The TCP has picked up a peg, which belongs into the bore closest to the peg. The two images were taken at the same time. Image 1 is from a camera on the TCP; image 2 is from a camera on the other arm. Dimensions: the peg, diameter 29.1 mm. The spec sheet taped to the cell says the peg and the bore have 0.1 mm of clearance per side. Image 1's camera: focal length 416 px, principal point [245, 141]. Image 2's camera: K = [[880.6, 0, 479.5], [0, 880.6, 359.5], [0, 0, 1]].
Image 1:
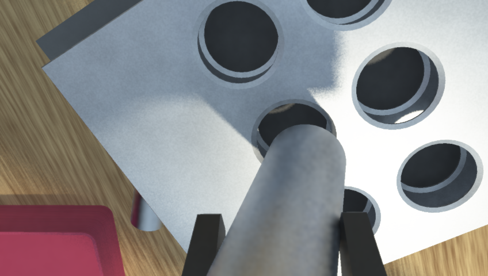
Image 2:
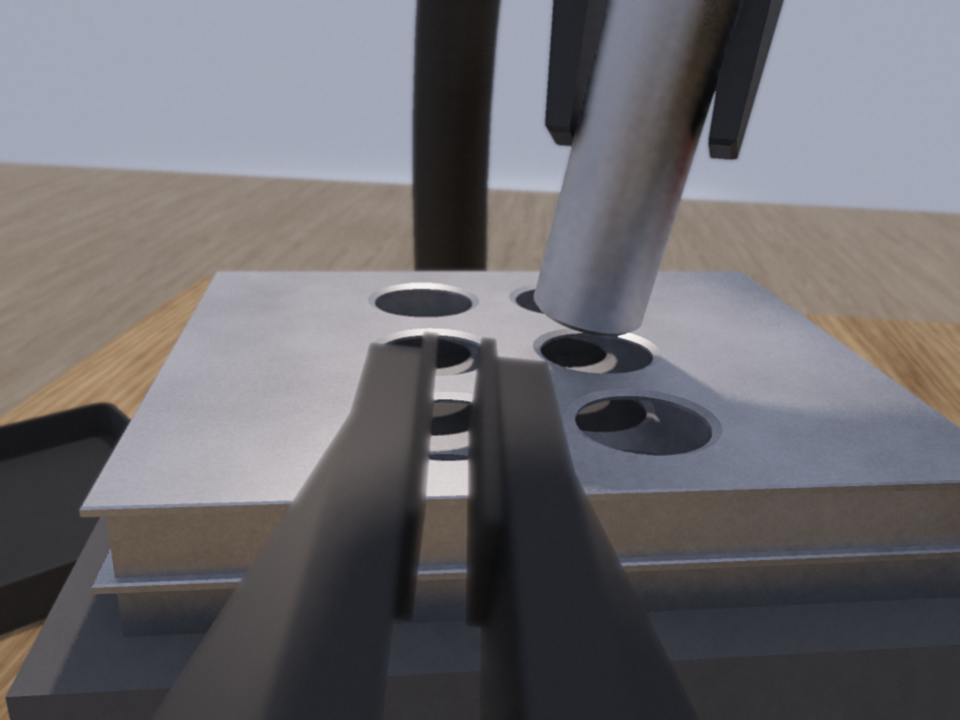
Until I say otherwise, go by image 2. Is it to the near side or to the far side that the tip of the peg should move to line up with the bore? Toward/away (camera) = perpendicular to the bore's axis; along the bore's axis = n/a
Near side
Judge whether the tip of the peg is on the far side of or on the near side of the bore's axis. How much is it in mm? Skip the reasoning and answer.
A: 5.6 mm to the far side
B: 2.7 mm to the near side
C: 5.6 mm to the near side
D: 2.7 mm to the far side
A
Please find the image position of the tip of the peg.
[586, 314]
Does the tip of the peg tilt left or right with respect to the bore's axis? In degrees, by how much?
Left, 10 deg
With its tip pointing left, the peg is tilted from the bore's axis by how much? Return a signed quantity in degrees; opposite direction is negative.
10
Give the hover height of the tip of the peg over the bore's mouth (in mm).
7.4 mm
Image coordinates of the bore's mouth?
[596, 348]
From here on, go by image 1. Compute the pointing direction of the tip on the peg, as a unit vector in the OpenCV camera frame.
[0.25, -0.39, 0.89]
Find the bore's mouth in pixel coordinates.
[293, 139]
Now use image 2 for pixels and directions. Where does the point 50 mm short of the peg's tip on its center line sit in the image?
[639, 125]
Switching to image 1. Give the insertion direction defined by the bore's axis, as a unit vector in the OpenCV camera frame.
[0.06, -0.41, 0.91]
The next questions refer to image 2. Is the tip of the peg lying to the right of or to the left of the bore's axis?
Left
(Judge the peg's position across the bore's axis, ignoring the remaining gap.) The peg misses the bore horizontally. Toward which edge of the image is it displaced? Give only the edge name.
left
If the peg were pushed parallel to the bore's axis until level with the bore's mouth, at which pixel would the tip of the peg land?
[583, 340]
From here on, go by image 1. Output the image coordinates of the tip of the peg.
[306, 158]
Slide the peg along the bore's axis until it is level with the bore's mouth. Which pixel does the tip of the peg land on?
[305, 150]
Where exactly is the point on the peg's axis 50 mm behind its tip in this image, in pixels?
[284, 237]
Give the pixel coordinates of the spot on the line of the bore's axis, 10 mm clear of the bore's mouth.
[294, 150]
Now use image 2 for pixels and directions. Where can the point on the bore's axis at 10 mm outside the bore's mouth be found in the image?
[599, 312]
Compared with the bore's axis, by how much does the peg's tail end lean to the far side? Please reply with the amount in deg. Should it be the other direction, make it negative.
-3
